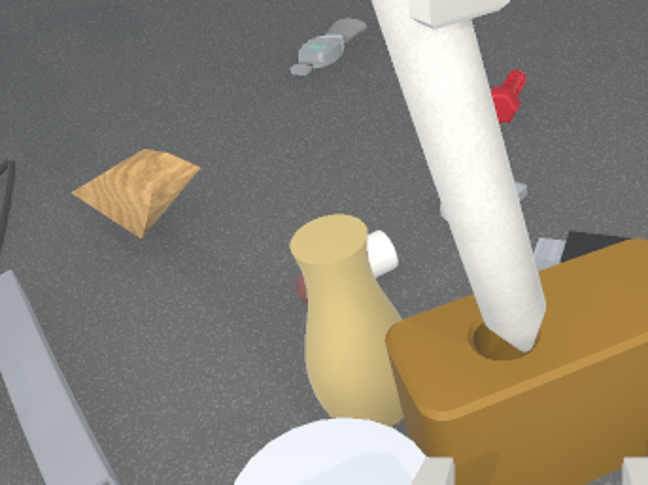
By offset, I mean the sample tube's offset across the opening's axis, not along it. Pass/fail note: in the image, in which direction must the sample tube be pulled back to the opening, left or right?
Left
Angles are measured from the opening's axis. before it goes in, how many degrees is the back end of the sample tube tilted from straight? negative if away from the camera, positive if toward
+4°
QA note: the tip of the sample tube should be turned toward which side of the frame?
Left
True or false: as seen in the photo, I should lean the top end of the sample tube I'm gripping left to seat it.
False
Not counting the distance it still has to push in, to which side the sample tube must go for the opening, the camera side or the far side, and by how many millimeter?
To the far side, 5.4 mm.
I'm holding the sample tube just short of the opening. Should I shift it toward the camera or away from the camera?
I should shift it away from the camera.
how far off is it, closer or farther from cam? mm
closer, 5.4 mm
